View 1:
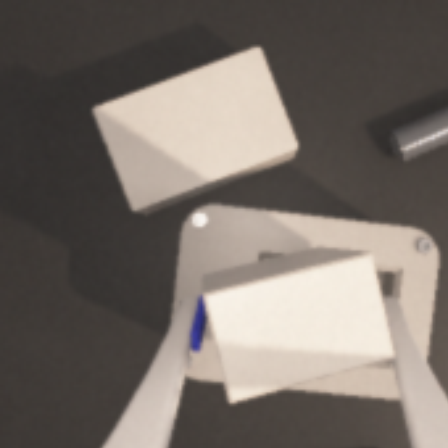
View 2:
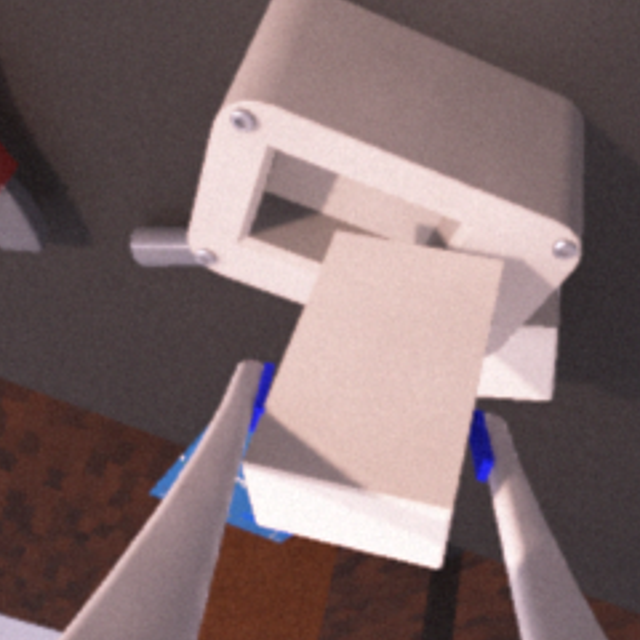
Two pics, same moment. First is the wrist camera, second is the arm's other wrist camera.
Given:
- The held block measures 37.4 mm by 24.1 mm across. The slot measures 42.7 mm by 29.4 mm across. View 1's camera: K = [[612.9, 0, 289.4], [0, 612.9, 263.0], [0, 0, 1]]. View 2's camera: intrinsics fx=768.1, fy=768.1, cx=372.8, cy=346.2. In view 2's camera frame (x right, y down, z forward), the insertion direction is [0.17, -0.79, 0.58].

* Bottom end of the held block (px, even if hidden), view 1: (270, 297)
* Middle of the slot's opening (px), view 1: (325, 310)
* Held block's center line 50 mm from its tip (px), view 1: (293, 319)
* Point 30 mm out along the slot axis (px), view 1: (339, 323)
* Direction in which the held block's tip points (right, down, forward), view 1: [-0.14, -0.05, 0.99]
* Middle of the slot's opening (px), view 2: (348, 236)
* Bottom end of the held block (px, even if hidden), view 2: (416, 280)
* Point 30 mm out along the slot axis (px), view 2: (320, 340)
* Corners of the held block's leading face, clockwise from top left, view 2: (340, 231), (500, 260), (487, 327), (342, 299)
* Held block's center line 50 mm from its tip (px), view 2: (361, 465)
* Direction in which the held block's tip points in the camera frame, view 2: [0.25, -0.76, 0.60]
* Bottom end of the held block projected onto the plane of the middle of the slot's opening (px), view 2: (418, 271)
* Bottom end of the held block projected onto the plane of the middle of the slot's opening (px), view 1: (269, 296)

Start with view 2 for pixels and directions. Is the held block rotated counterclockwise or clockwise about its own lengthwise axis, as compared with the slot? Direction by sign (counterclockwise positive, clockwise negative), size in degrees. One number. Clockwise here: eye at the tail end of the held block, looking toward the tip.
20

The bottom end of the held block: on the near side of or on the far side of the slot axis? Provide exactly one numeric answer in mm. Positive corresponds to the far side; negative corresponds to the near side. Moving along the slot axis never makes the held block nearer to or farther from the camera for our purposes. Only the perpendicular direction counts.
6.2

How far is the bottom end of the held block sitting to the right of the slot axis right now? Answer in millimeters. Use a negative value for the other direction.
17.5

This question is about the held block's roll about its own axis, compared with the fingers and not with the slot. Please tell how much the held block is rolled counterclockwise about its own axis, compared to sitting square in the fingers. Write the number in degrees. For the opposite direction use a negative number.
13

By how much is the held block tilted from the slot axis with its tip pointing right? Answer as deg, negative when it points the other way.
4

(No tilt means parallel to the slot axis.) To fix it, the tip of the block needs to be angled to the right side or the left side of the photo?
It needs to be angled to the left side.

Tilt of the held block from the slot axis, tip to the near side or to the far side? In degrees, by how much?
Far side, 1°

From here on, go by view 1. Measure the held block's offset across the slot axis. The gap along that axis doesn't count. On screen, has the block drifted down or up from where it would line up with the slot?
Up

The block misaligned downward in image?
No
